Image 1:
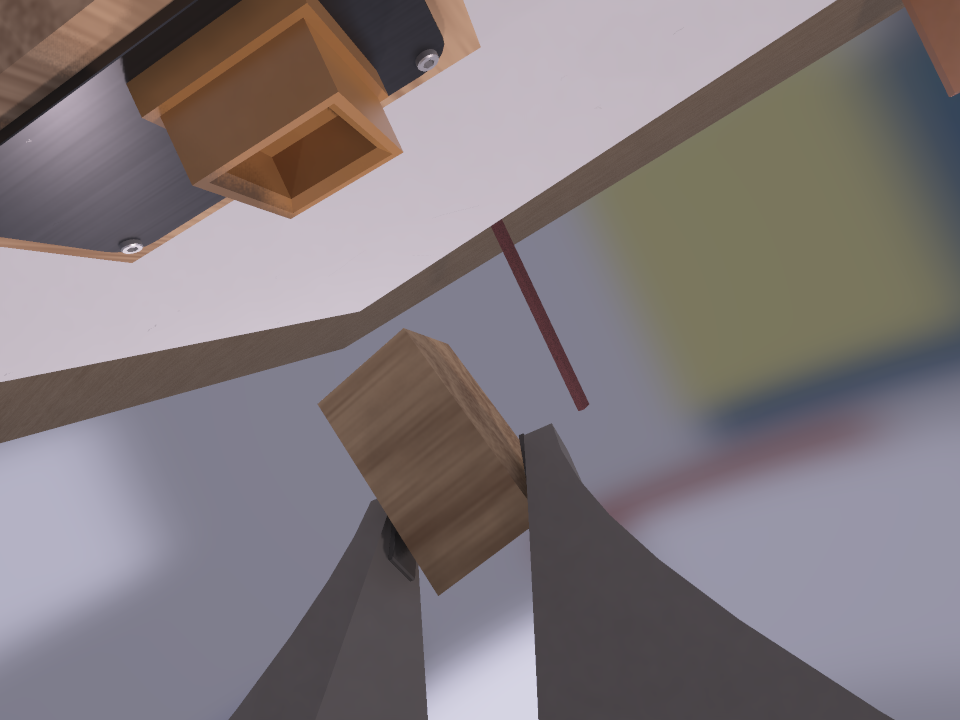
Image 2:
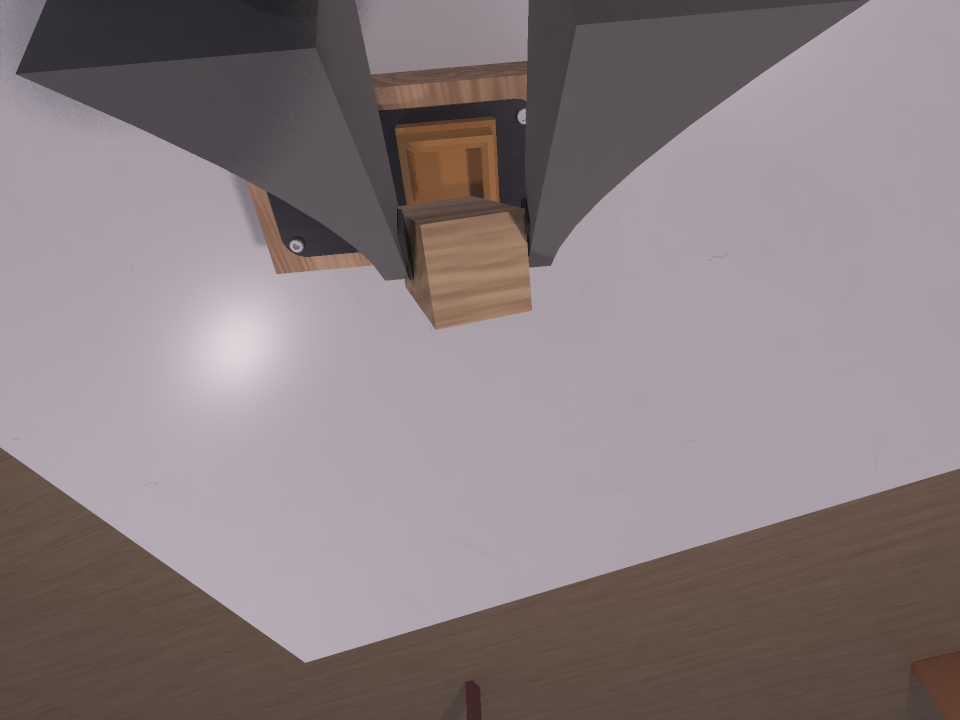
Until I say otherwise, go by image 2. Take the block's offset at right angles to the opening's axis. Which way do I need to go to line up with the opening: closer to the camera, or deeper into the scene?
Closer to the camera.
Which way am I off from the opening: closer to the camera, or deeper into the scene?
Deeper into the scene.
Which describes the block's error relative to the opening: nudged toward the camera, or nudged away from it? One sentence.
It's nudged away from the camera.
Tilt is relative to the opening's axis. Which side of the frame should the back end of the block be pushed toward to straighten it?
Left
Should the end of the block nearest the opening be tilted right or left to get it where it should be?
right
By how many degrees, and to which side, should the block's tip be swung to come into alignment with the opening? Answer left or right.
13.1 degrees, right
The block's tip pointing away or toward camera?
away
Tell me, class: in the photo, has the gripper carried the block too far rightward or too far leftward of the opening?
It has carried it too far leftward.
